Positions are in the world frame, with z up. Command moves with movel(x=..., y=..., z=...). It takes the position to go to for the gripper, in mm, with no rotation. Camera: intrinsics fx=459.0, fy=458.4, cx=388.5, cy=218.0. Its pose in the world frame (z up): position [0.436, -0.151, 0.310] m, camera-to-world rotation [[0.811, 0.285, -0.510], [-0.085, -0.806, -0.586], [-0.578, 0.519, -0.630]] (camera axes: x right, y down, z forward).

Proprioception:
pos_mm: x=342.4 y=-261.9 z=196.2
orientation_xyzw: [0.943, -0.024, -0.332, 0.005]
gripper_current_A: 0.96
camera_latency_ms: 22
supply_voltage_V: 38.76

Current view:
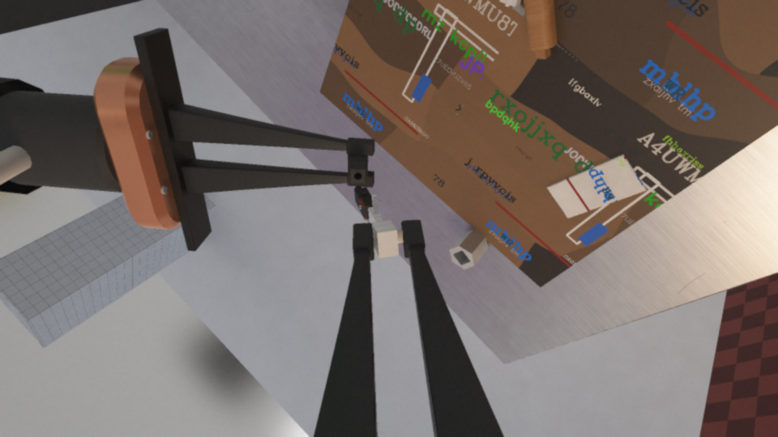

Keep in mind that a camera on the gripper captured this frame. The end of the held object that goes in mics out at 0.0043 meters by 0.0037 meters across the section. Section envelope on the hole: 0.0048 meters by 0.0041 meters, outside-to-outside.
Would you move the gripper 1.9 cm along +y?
movel(x=342.4, y=-242.9, z=196.2)
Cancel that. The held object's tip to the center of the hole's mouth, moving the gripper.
movel(x=335.6, y=-260.7, z=187.5)
